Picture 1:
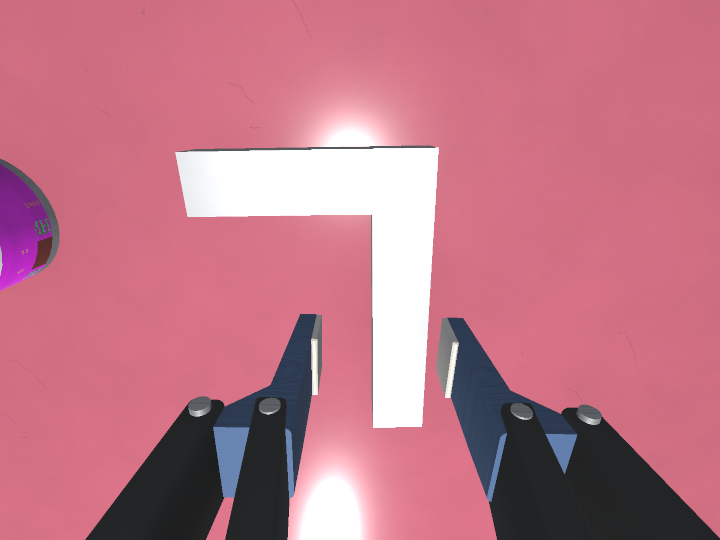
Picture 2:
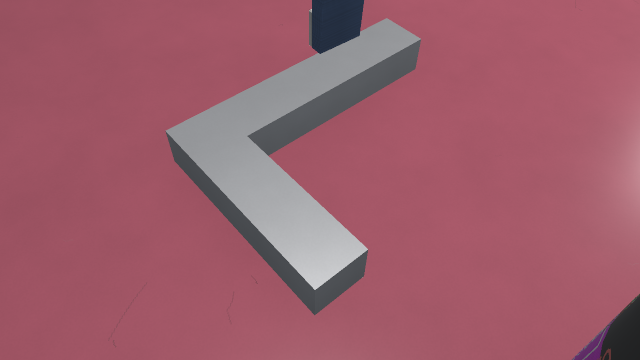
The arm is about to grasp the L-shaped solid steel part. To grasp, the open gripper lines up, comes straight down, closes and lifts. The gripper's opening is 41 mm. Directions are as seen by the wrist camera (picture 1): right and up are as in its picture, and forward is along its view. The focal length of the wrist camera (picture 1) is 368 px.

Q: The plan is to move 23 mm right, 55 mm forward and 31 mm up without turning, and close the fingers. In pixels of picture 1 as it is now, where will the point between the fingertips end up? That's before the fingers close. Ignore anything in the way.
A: [419, 259]

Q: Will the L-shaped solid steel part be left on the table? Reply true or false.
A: true

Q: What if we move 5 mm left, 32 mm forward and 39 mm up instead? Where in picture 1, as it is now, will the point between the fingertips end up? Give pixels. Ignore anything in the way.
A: [366, 238]

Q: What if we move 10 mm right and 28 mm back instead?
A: [423, 362]

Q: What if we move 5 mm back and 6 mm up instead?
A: [381, 327]

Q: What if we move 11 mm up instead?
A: [380, 310]

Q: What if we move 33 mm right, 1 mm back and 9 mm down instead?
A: [475, 367]

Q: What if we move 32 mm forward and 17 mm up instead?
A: [376, 288]

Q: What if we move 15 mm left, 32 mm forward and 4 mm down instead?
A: [342, 336]
